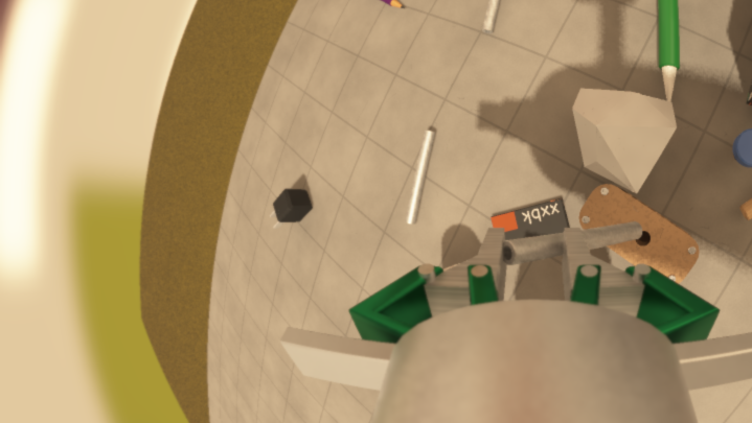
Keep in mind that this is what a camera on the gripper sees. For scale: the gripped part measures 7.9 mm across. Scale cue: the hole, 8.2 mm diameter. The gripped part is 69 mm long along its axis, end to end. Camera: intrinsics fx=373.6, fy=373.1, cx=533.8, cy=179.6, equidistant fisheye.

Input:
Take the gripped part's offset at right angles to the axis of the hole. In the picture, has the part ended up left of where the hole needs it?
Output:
Yes

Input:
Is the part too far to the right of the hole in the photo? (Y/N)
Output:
N

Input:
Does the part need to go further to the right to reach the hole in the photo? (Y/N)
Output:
Y

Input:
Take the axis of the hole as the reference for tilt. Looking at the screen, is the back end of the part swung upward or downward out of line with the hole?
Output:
downward

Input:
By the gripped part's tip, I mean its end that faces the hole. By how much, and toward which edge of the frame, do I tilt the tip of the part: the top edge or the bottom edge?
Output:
3° toward the bottom edge

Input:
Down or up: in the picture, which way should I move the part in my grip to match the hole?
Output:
down

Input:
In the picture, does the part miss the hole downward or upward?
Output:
It misses upward in the picture.

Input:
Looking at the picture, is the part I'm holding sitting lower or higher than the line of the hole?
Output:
higher

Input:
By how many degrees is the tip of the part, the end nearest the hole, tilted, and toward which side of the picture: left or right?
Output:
31° to the right
